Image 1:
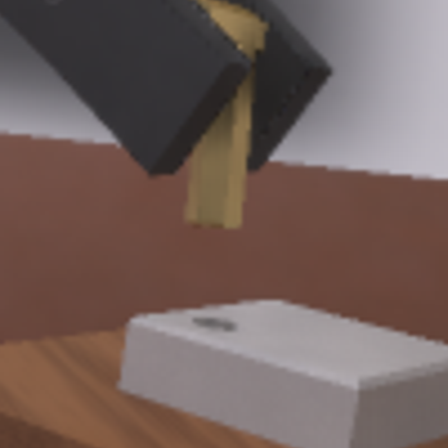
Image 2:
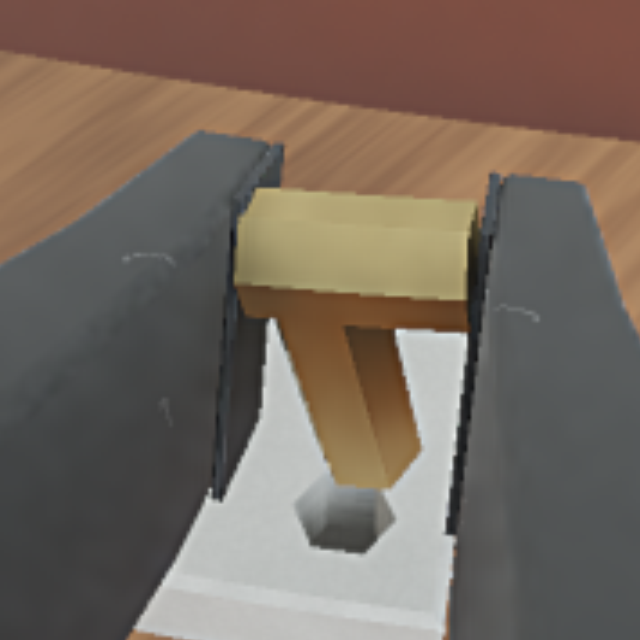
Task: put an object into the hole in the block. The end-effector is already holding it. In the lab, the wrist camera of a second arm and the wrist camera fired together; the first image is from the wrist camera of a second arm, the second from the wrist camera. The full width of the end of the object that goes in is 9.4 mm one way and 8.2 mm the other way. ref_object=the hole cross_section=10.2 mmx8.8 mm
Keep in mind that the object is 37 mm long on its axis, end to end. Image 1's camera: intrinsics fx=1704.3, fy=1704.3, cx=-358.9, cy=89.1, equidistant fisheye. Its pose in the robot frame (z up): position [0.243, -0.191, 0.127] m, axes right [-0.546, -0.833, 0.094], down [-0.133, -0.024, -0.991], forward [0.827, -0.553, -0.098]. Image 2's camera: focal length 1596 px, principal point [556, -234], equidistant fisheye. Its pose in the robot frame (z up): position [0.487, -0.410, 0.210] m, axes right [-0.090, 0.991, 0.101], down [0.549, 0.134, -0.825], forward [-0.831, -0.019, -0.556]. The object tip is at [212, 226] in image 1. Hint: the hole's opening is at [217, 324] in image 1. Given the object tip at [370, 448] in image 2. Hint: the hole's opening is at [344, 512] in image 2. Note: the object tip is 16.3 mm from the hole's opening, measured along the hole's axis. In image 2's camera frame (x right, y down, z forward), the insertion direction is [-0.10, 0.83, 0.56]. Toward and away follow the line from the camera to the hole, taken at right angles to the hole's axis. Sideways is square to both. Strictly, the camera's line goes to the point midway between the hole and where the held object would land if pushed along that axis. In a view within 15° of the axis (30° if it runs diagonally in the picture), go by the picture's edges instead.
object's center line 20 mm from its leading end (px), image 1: [223, 107]
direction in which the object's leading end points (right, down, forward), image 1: [-0.12, 0.99, -0.08]
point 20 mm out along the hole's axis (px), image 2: [344, 402]
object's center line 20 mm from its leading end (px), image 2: [338, 341]
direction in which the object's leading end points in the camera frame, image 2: [0.03, 0.76, 0.65]
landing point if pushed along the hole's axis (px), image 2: [368, 535]
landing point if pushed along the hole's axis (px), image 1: [198, 322]
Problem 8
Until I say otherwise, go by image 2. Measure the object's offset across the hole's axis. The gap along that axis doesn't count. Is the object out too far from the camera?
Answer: No
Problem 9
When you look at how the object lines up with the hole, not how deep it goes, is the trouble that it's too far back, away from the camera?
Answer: No
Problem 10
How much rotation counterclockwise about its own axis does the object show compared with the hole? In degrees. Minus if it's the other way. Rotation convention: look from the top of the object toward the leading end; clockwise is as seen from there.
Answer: 0
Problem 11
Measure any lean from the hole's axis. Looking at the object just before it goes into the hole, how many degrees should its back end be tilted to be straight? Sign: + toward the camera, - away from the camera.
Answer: -6°
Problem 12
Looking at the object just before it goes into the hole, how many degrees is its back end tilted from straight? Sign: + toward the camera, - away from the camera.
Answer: +6°
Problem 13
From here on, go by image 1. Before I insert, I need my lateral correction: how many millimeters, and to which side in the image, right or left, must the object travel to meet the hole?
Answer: 3 mm, right
